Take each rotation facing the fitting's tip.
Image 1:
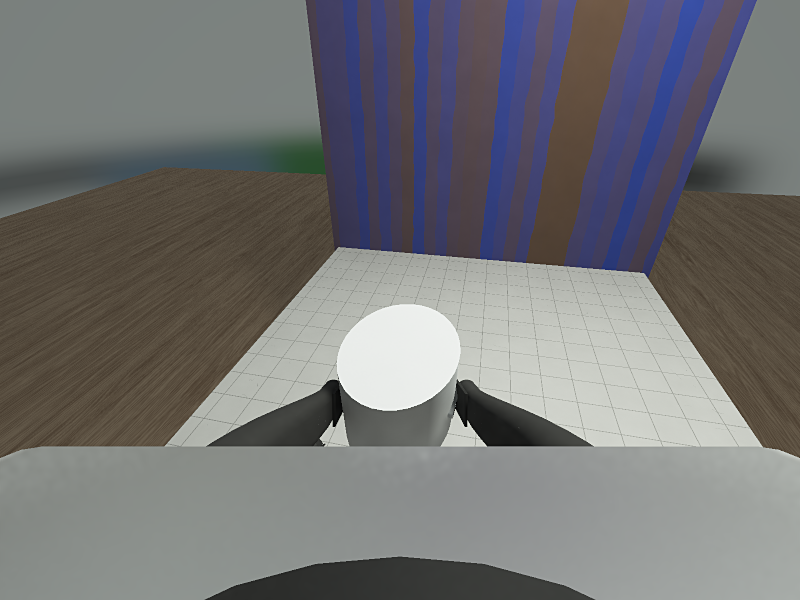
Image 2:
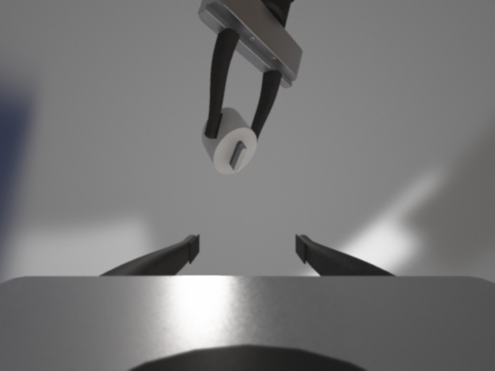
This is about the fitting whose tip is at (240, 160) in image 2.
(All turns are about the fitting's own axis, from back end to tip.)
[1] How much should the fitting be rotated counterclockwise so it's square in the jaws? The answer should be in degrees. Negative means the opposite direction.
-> -19
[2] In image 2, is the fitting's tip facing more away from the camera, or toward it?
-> toward
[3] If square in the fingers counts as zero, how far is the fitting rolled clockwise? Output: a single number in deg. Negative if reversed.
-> -19
